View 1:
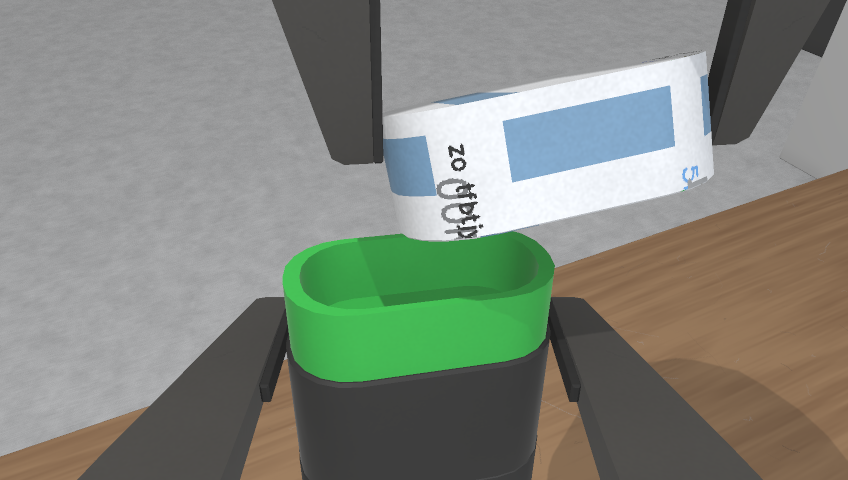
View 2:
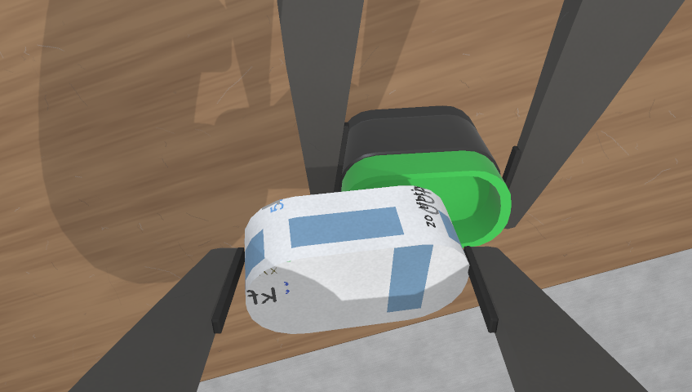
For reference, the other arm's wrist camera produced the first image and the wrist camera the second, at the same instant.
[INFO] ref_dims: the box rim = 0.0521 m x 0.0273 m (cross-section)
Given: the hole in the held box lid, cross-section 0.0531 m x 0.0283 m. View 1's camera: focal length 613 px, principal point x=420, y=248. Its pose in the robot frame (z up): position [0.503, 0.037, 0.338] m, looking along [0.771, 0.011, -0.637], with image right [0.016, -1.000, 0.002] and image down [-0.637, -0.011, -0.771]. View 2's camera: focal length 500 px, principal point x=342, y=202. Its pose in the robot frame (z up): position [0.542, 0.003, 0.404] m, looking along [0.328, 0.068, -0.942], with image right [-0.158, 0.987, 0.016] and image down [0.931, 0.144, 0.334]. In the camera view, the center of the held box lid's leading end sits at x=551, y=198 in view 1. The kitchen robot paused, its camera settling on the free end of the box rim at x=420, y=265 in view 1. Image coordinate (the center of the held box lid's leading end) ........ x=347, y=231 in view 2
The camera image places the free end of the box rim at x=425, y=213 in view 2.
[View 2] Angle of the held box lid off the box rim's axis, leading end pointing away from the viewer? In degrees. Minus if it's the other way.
-16

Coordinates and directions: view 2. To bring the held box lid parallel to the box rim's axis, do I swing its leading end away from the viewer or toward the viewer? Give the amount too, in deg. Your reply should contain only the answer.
16 deg away
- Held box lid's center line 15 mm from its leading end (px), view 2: x=356, y=274

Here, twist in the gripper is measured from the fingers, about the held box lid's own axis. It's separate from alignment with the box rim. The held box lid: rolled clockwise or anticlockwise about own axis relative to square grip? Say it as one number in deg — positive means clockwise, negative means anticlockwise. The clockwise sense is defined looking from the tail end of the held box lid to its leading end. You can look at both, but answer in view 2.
1
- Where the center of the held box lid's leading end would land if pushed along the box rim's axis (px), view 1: x=543, y=261
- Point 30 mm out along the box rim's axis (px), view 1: x=421, y=113

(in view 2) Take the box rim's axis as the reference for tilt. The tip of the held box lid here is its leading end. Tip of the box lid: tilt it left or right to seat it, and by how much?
Right by 7°

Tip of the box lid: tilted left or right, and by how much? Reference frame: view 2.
Left by 7°

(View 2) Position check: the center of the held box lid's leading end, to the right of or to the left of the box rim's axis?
Left
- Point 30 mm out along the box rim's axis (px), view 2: x=440, y=272
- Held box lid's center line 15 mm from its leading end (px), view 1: x=539, y=116

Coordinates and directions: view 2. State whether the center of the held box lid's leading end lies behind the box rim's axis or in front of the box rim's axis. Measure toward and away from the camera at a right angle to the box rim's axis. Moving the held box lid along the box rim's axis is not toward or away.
In front

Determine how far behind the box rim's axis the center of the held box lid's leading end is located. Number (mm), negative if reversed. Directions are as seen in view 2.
-5.3

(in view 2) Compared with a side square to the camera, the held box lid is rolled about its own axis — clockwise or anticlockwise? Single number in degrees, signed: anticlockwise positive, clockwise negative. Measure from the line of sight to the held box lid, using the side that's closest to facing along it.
-8

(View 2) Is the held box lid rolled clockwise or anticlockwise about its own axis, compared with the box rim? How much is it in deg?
3 deg clockwise
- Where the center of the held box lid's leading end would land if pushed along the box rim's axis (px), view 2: x=347, y=207
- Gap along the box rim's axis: 13.6 mm
